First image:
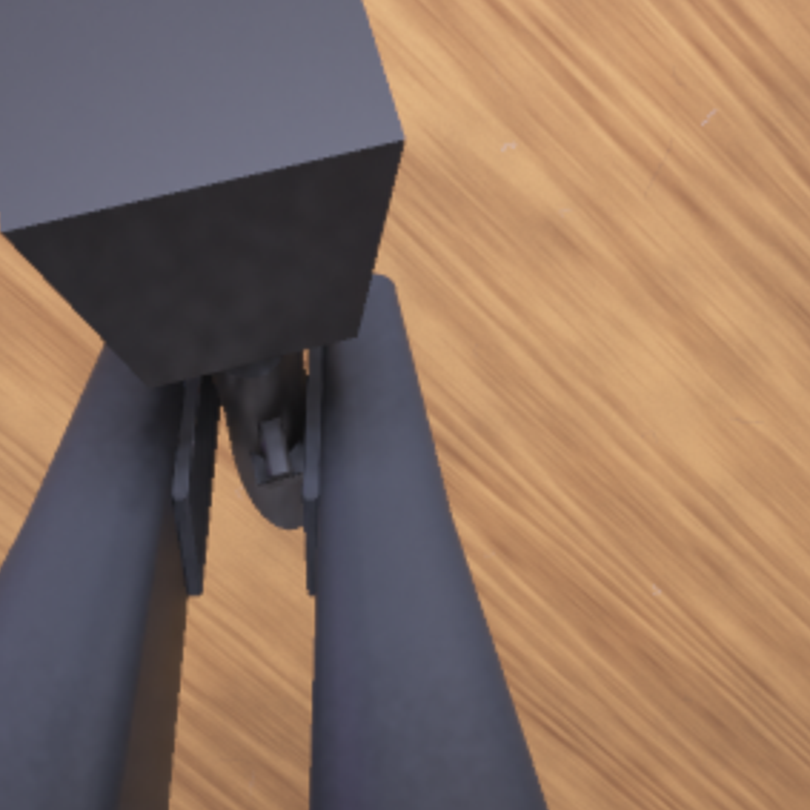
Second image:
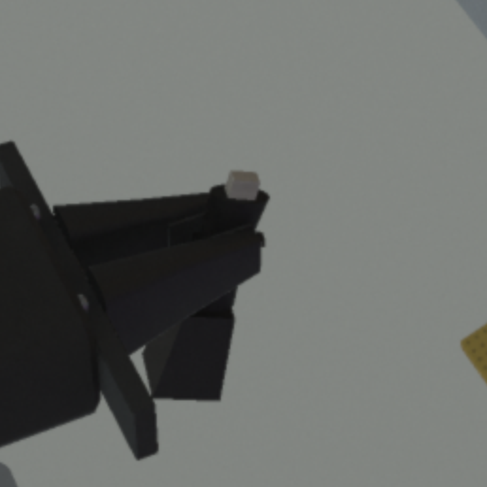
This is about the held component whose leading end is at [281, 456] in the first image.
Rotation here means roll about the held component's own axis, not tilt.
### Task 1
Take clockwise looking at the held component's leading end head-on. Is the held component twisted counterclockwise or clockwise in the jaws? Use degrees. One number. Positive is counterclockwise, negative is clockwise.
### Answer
-14
